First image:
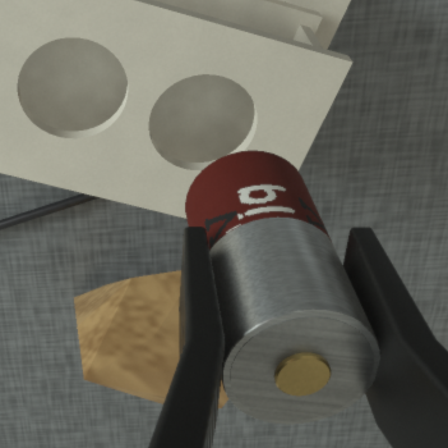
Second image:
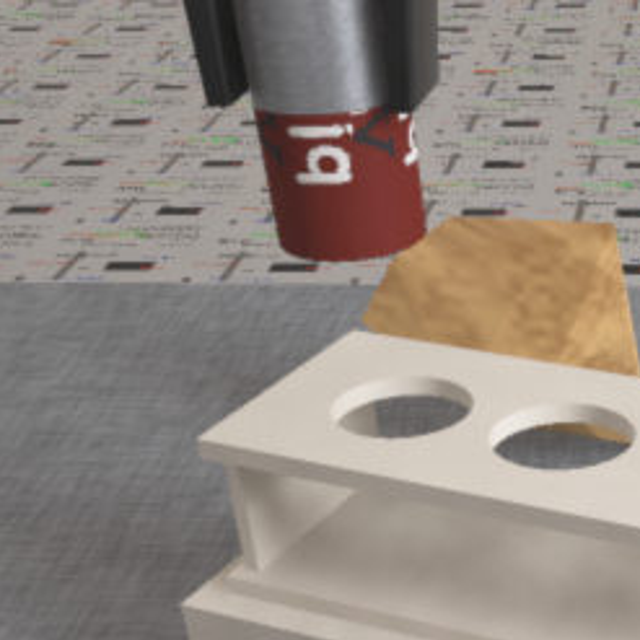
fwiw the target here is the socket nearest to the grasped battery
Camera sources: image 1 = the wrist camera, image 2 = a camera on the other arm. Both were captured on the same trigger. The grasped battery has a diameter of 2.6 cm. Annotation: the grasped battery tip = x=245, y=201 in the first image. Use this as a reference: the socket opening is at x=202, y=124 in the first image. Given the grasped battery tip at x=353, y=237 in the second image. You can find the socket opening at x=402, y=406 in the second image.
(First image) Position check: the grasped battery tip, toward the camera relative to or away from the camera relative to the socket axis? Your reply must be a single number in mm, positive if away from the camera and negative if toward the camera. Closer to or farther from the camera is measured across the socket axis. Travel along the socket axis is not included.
+3.8
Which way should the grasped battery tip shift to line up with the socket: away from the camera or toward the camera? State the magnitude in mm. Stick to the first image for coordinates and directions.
Toward, 3.8 mm
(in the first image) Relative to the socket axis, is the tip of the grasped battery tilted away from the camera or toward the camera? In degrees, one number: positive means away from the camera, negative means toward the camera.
-1
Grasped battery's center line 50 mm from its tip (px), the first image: x=301, y=371
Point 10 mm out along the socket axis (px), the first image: x=207, y=144
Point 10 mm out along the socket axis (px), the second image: x=396, y=356
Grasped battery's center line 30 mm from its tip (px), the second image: x=324, y=58
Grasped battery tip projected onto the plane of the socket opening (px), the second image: x=376, y=400
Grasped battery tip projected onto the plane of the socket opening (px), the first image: x=224, y=132
